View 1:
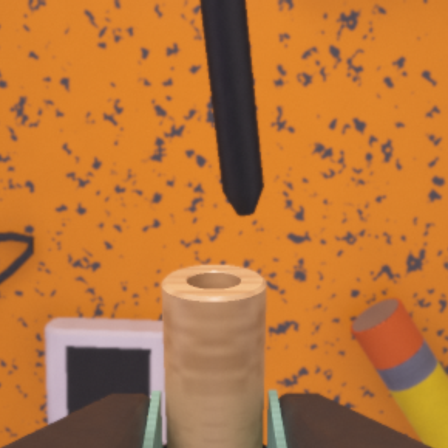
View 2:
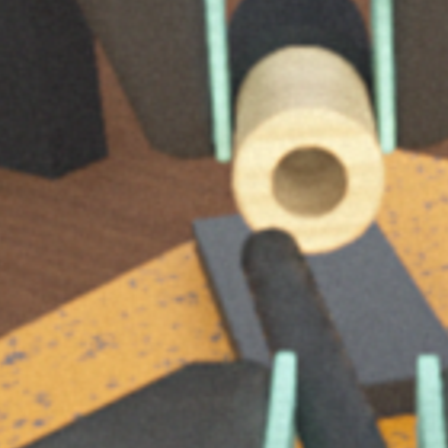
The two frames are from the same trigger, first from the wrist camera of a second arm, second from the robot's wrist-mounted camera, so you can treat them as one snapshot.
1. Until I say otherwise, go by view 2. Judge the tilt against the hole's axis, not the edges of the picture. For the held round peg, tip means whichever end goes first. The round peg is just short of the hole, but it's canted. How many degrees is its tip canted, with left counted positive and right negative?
+7°
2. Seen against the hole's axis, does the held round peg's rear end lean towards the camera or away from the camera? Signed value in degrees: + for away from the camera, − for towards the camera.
0
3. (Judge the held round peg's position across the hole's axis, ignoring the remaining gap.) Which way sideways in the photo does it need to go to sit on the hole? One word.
right
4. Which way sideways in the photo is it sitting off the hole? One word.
left
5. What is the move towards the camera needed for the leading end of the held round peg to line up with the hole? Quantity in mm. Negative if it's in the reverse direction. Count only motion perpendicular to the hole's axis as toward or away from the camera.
2.3
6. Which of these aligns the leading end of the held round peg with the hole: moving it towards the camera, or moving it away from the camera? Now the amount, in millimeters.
2.3 mm towards
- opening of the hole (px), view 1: [214, 279]
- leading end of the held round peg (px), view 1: [245, 213]
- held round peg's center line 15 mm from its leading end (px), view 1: [229, 60]
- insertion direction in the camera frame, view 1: [0.00, 0.91, 0.42]
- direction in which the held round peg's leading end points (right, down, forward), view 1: [0.12, 0.90, 0.42]
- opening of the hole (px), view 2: [309, 183]
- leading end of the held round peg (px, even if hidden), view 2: [265, 243]
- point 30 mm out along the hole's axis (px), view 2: [323, 339]
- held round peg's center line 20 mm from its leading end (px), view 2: [307, 351]
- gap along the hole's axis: 6.4 mm
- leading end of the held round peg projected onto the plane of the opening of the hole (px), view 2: [265, 215]
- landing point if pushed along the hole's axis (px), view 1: [245, 272]
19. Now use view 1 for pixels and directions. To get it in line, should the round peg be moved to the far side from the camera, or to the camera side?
To the camera side, 2.3 mm.
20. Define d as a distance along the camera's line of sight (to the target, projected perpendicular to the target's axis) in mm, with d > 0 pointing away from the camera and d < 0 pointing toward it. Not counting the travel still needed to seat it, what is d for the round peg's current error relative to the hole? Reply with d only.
2.3
